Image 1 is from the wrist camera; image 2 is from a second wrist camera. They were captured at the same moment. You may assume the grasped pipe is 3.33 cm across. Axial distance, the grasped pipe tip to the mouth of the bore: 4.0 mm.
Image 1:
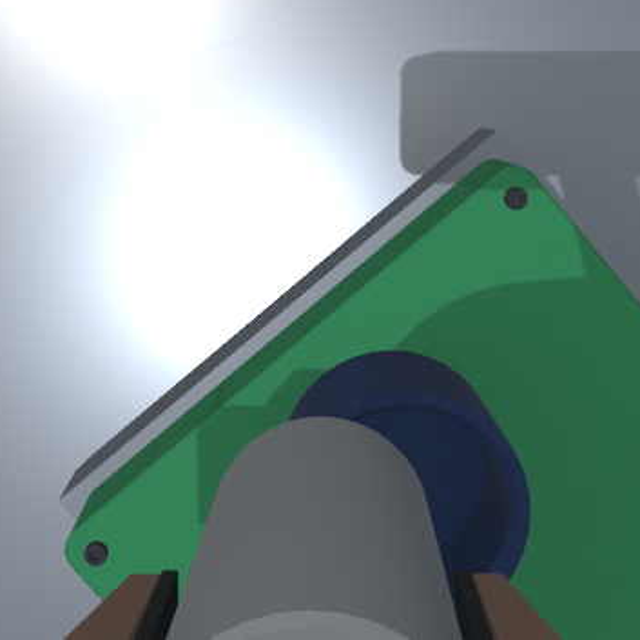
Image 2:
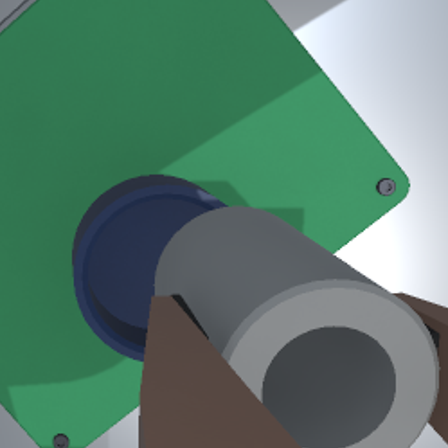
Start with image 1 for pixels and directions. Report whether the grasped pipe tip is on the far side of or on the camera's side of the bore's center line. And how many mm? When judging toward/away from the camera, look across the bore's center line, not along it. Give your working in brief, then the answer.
Image 1: tip at (320, 525), bore at (406, 516)
Image 2: tip at (233, 283), bore at (165, 276)
Let g be the gap along the axis, d the offset away from image 1's camera, and s the offset to the right in image 1
s ≈ -13.3 mm
In image 1 it looks -2.1 mm out along the axis: 0.45 g + 0.89 d + 0.09 s = -2.1
In image 2 it looks 8.1 mm out along the axis: 0.24 g - 0.91 d - 0.33 s = 8.1
Solving: g = 4.0 mm, d = -3.0 mm
=> 3.0 mm to the camera's side
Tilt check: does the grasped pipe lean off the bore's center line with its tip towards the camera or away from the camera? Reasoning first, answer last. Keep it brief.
Tip at (320, 525)
20 mm back along its center line: (318, 590)
If it were straight, that would be at (326, 599)
The difference has a component of 9.6 px towards the camera
At about 7.44 px/mm, that's 9.6 / 7.44 = 1.3 mm
Its tail end leans asin(1.3 / 20) = 4° that way, so its tip points away from the camera
=> Away
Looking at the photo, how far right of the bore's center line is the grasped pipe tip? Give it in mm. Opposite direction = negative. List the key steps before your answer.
Tip at (320, 525), bore at (406, 516)
Gap along the axis ≈ 4.0 mm
Pushed straight in, it lands at (319, 513)
Its miss has a component of 84.8 px left
Scale that way ≈ 6.35 px/mm
Offset = 84.8 / 6.35 = 13.4 mm
=> -13.4
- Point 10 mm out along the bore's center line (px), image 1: (415, 547)
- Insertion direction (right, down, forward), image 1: [-0.05, -0.06, 1.00]
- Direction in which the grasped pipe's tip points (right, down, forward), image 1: [0.00, 0.00, 1.00]
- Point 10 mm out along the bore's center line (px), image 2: (171, 286)
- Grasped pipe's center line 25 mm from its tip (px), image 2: (266, 320)
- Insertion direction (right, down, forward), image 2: [0.06, -0.19, 0.98]
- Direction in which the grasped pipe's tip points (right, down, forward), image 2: [0.01, -0.25, 0.97]
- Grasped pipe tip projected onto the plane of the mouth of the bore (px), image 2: (229, 279)
